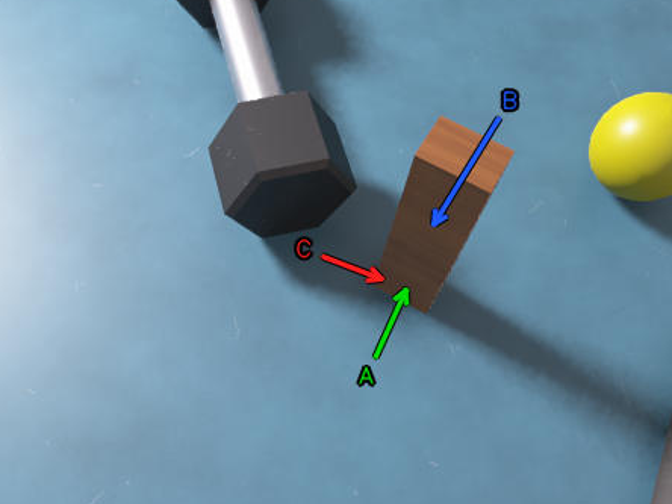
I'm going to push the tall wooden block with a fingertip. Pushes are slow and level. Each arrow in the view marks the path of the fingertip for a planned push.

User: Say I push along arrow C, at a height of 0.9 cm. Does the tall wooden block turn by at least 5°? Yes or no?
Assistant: Yes
